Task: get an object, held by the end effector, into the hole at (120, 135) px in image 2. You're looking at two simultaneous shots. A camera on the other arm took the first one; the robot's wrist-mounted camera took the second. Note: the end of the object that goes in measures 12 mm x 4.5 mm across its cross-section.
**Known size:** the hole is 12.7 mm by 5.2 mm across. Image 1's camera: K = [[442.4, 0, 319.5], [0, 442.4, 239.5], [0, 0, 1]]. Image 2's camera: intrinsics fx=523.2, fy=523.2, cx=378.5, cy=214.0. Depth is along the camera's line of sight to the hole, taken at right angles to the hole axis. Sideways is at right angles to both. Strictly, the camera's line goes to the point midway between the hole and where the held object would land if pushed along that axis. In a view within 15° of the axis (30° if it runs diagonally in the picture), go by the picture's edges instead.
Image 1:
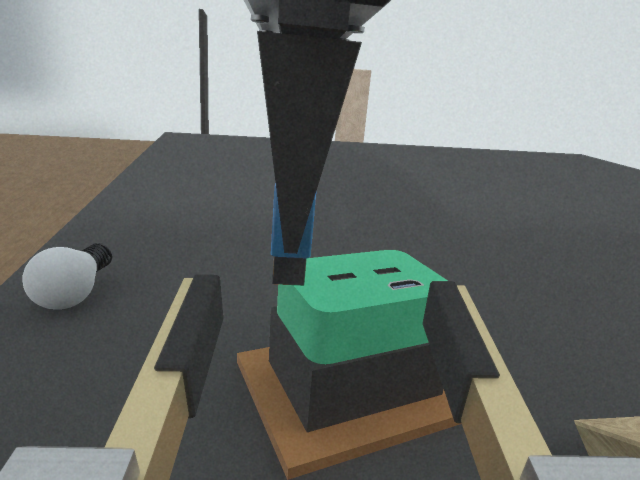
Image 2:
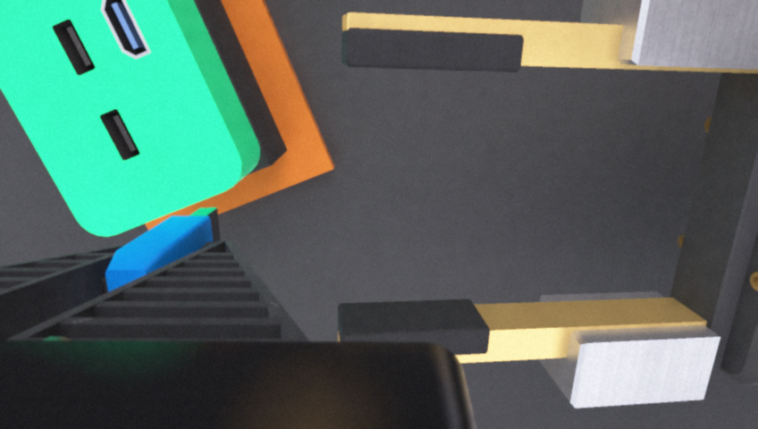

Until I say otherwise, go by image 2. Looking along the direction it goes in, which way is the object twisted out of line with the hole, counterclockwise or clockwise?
It's twisted 21° clockwise out of line.

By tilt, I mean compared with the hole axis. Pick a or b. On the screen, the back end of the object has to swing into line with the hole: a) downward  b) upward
a

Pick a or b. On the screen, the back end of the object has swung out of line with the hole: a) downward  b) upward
b

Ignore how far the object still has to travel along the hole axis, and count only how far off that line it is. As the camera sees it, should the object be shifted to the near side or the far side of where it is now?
the far side

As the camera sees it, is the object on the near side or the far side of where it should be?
the near side

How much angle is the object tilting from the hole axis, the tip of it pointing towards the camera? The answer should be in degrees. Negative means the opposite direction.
2

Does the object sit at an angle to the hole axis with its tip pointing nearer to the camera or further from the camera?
nearer
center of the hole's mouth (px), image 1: (342, 276)
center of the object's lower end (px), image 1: (288, 282)
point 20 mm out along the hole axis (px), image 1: (346, 233)
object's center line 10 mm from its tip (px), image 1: (290, 258)
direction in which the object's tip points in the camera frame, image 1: [-0.09, 0.94, 0.32]
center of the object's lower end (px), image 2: (211, 229)
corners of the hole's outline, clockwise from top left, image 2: (98, 115), (116, 108), (140, 154), (123, 161)
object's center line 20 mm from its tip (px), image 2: (180, 255)
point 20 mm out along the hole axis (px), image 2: (77, 146)
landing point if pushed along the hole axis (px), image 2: (219, 221)
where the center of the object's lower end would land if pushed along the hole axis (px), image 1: (287, 300)
